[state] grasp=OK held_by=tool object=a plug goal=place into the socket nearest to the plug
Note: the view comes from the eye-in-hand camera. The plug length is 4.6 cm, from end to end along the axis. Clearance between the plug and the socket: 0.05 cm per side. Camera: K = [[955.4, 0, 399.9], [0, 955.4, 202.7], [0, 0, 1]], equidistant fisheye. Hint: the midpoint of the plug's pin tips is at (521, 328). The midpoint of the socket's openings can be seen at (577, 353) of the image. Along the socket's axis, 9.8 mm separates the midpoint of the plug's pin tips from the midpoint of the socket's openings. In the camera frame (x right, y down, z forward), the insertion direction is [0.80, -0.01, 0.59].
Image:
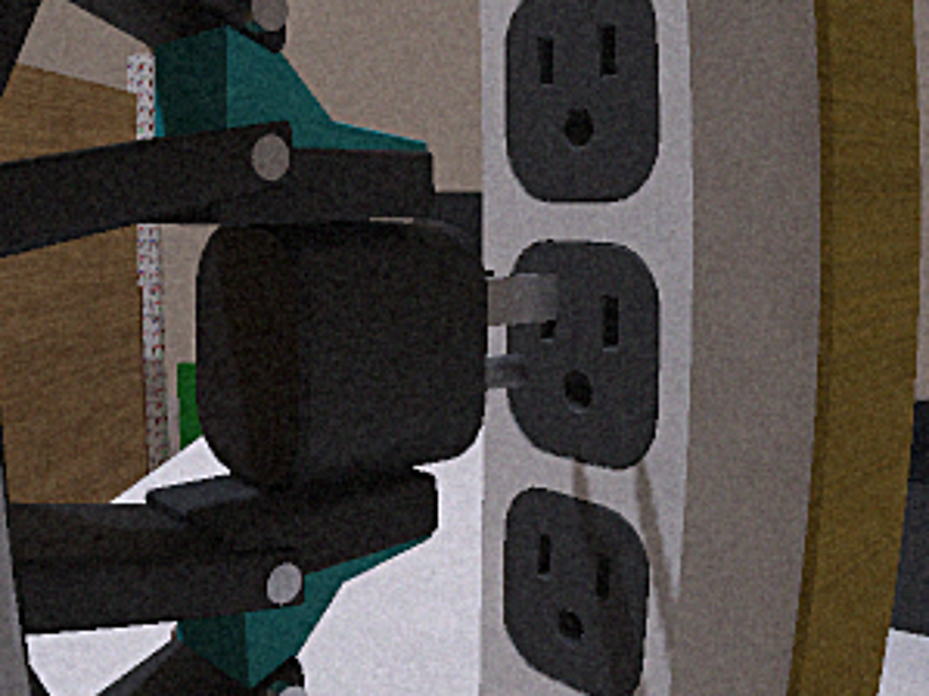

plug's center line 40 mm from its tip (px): (286, 350)
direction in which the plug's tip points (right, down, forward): [0.77, 0.02, 0.63]
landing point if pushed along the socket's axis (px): (568, 322)
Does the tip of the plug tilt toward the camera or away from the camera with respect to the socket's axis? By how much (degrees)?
away, 3.1 degrees
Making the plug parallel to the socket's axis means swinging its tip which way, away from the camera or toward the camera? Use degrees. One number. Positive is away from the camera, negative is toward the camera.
-3.1
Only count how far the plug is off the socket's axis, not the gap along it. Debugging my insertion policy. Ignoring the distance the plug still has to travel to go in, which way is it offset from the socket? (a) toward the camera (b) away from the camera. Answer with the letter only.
b
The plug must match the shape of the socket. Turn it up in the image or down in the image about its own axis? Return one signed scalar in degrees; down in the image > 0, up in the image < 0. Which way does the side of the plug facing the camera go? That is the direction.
0.0
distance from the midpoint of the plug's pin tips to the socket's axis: 5 mm
